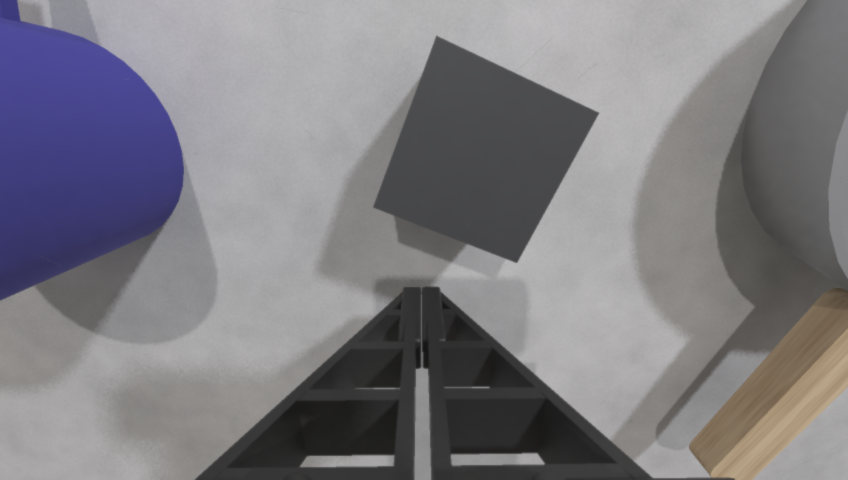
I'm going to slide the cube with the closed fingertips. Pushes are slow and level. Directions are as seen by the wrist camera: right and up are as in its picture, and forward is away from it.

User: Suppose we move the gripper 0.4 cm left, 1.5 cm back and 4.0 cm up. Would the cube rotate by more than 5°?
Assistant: Yes.

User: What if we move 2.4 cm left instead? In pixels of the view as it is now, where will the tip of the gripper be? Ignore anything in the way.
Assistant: (357, 298)

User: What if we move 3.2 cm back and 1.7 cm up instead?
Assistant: (420, 256)
